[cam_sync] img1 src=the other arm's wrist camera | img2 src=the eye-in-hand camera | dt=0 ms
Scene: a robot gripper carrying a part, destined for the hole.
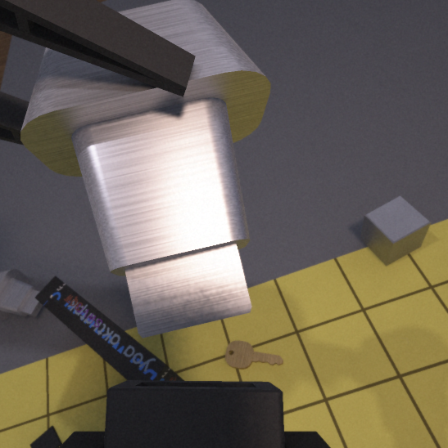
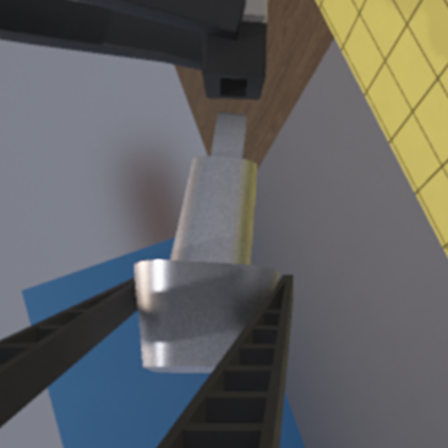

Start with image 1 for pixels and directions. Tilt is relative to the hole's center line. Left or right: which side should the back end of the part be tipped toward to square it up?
Right
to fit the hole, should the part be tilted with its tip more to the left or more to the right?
left
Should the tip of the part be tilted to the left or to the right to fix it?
The tip should be tilted to the left.
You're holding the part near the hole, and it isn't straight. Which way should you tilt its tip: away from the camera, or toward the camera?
toward
